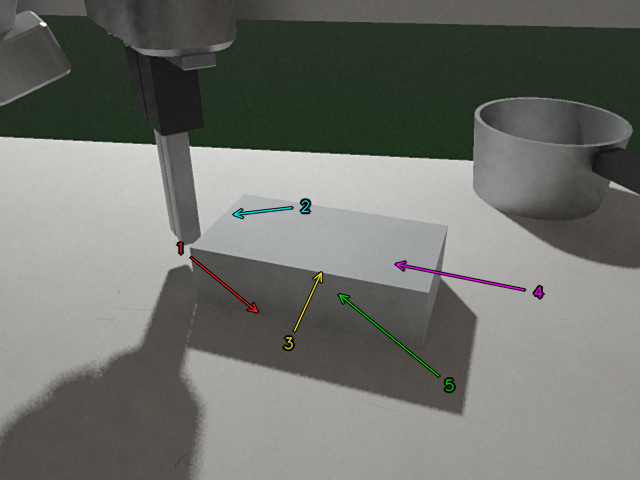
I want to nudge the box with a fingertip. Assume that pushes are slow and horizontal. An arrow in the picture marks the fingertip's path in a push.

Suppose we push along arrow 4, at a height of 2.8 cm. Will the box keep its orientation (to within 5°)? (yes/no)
yes
